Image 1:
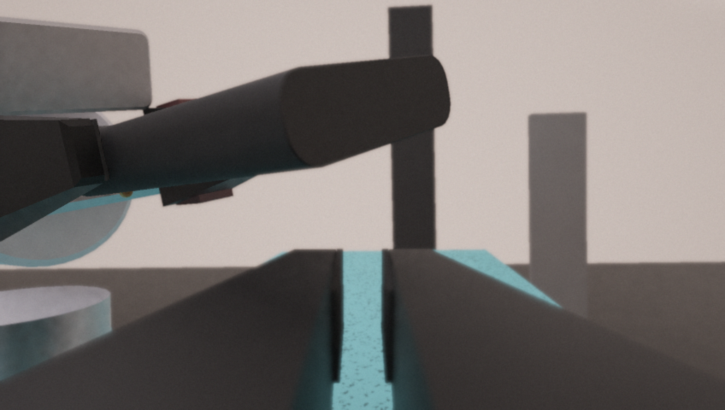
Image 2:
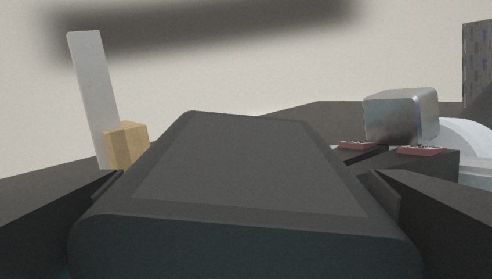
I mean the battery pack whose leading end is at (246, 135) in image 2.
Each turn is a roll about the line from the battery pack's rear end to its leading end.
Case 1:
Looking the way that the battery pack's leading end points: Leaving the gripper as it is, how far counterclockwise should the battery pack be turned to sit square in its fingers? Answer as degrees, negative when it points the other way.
+5
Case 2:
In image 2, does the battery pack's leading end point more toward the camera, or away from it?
Away
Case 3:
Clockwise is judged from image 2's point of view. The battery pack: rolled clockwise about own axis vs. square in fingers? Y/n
Yes
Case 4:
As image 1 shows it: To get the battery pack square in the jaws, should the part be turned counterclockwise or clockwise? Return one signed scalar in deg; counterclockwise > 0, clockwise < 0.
-5
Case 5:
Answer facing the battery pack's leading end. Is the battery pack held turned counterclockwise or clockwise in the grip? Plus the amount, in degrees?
5° counterclockwise
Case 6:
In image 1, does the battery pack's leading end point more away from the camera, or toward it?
Toward
